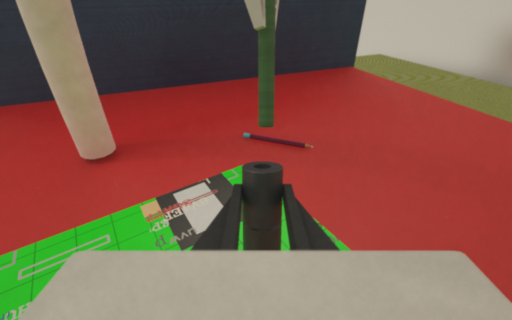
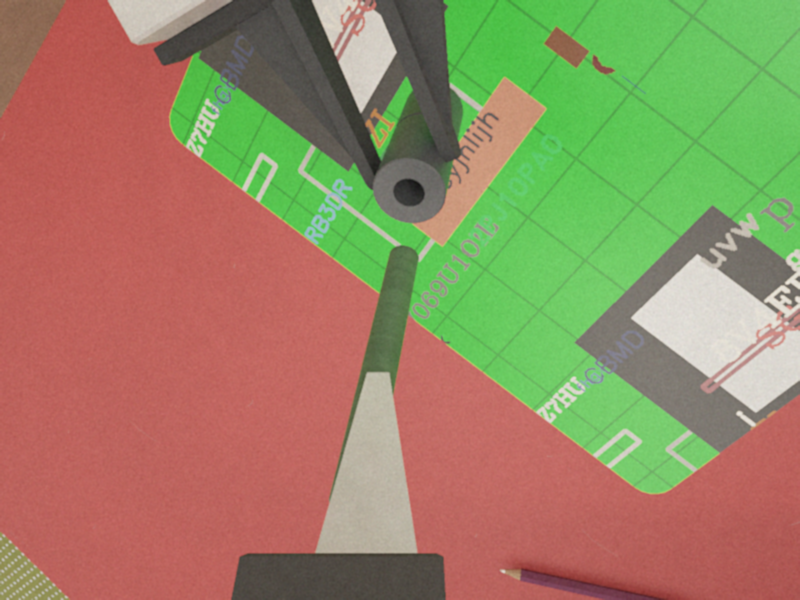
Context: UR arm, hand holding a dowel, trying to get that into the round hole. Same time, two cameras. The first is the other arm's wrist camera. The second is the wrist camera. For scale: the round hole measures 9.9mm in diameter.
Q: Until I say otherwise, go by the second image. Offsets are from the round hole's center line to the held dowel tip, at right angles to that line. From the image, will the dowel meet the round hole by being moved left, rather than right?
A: Yes

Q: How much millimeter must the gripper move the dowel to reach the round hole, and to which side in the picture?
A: 4 mm to the left

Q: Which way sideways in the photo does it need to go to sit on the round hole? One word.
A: left

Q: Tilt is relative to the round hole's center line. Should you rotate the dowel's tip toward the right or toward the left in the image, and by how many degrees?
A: Toward the right, 2°

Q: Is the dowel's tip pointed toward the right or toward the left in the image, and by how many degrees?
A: Toward the left, 2°

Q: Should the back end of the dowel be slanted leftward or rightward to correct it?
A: It should be slanted leftward.

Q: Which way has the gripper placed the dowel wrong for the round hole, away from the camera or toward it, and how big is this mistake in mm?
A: Away from the camera, 8 mm.

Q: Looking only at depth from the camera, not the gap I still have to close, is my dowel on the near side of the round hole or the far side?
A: It's on the far side.

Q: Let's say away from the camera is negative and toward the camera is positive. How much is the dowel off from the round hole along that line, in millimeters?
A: -8 mm

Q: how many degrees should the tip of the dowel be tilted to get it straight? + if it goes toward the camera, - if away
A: -2°

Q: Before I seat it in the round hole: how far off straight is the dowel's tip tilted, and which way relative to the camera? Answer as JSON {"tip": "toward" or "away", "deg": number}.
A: {"tip": "toward", "deg": 2}
